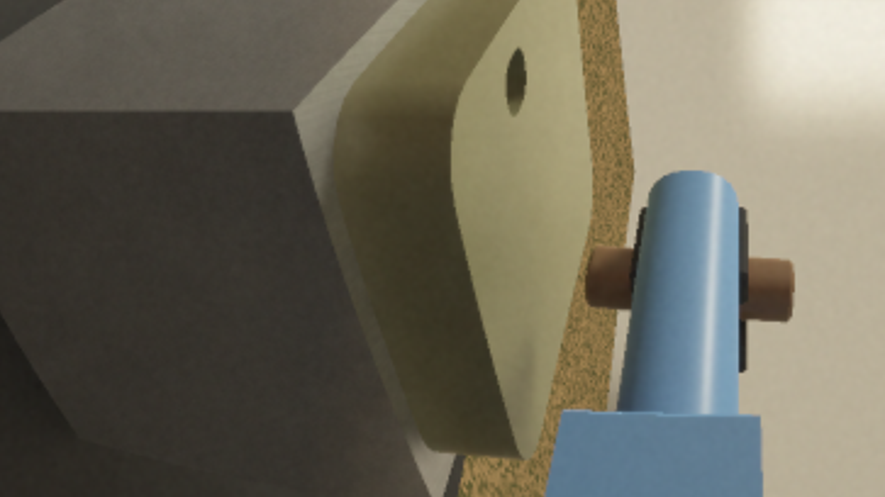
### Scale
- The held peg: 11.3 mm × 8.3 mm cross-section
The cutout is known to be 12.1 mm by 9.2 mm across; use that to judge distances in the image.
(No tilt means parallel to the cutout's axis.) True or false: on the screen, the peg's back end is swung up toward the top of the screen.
False

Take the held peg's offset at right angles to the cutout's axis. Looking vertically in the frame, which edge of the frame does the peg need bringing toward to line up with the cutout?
The top edge

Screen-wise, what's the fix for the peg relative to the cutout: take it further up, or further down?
Take it further up on the screen.

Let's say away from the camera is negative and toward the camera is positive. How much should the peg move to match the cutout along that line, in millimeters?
+12.1 mm

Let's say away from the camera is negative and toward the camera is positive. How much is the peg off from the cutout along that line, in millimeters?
-12.1 mm
